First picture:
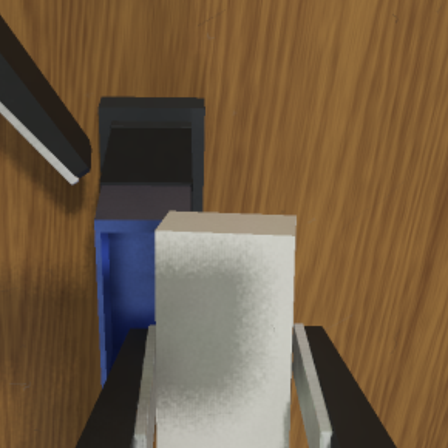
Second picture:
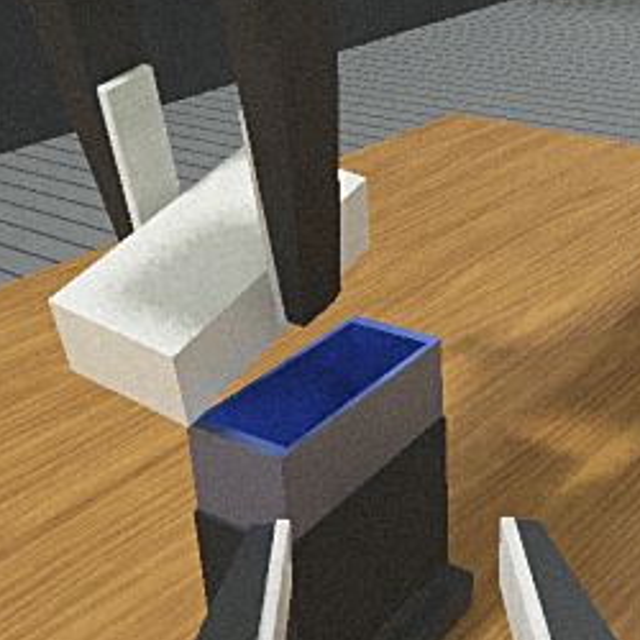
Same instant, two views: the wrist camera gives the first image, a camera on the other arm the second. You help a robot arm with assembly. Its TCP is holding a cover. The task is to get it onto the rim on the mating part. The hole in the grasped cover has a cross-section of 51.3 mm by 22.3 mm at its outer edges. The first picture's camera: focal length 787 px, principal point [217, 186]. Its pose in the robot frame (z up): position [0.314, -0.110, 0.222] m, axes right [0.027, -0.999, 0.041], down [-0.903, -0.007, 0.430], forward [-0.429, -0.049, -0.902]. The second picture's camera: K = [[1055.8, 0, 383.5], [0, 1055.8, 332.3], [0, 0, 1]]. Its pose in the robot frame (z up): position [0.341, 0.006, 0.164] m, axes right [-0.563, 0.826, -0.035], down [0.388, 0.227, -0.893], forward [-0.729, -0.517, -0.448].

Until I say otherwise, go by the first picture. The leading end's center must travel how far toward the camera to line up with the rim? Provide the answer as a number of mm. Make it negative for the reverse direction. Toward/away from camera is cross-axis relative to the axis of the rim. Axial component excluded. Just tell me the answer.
-1.8
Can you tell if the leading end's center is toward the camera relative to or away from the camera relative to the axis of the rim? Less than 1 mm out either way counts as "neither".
Toward
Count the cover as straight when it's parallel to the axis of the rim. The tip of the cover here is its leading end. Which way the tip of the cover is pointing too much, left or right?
It points too much to the right.
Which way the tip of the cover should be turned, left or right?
It should be turned to the left.
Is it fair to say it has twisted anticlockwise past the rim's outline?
Yes
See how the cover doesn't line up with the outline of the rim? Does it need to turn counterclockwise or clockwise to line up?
clockwise
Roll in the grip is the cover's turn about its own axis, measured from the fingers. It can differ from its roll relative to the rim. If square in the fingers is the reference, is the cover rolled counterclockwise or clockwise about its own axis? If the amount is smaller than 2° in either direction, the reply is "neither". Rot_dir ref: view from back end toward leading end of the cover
neither
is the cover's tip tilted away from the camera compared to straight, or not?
yes
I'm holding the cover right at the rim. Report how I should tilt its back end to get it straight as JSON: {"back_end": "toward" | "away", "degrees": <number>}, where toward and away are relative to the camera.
{"back_end": "away", "degrees": 14}
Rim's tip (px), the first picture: [144, 315]
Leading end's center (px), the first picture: [231, 336]
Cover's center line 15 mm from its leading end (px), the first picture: [223, 365]
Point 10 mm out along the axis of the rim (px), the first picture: [142, 341]
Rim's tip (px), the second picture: [322, 378]
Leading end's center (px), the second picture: [229, 305]
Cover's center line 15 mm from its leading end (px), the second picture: [218, 242]
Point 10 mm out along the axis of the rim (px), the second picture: [318, 330]
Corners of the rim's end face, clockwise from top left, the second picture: [185, 423], [354, 315], [441, 338], [280, 459]
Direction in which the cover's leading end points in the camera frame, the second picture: [0.03, 0.73, 0.68]
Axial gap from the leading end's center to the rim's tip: 11.2 mm
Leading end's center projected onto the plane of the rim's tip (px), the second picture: [235, 358]
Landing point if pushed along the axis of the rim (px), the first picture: [228, 307]
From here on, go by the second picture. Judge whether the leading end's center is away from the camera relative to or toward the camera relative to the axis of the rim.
Away
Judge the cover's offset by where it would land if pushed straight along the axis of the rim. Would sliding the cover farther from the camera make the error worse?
Yes
